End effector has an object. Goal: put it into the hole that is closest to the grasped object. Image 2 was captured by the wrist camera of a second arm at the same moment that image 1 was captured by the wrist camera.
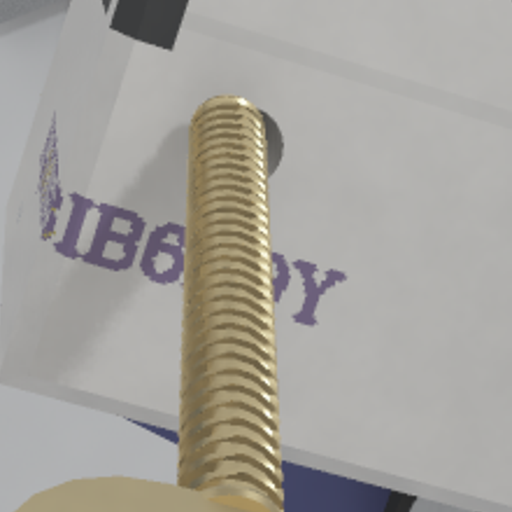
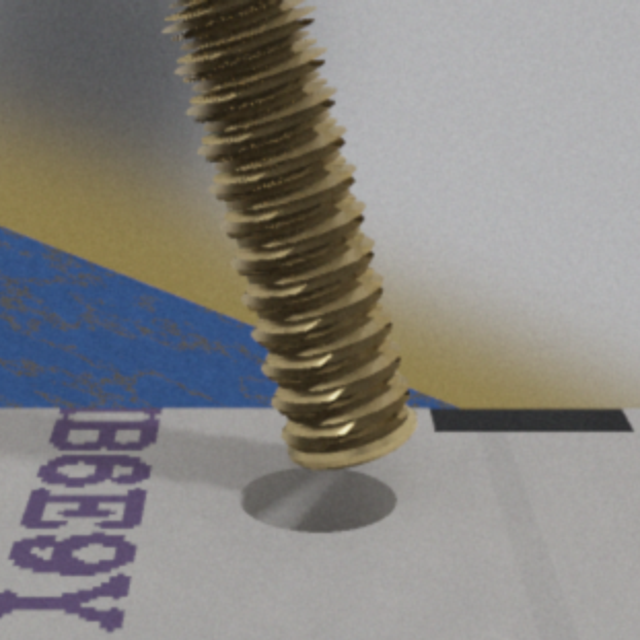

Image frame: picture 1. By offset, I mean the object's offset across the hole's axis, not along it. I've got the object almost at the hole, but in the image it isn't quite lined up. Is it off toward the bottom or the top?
top

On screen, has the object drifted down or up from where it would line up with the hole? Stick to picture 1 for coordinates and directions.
Up

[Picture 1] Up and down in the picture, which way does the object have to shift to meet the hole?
Down

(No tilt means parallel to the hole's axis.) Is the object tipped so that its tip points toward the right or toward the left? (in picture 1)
Its tip points toward the right.

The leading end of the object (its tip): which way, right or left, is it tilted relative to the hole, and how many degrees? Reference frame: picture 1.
Right, 6°

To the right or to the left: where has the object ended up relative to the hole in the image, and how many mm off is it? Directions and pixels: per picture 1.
To the left, 0.9 mm

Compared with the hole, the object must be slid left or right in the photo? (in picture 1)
Right

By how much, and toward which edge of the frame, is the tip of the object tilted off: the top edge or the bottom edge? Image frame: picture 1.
14° toward the top edge

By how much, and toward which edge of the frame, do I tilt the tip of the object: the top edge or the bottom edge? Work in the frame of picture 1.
14° toward the bottom edge
